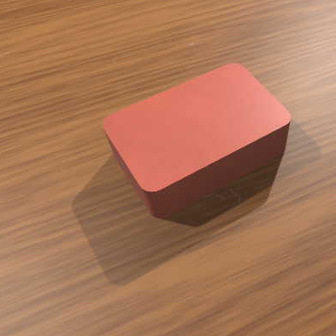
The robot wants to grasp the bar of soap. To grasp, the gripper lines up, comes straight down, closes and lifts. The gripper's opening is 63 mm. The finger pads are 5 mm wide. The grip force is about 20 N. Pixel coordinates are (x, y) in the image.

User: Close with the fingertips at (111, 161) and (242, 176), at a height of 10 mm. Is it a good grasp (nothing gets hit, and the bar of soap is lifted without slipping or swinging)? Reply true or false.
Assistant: false
